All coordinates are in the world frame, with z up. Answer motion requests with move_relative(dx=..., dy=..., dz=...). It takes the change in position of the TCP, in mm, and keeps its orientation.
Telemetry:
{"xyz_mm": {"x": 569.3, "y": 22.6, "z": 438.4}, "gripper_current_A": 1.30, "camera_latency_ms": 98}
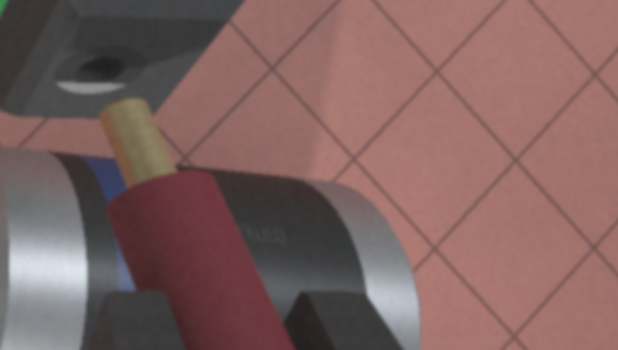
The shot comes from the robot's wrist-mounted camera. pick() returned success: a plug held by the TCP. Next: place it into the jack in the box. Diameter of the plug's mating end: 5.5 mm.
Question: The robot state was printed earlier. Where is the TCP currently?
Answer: {"x": 569.3, "y": 22.6, "z": 438.4}
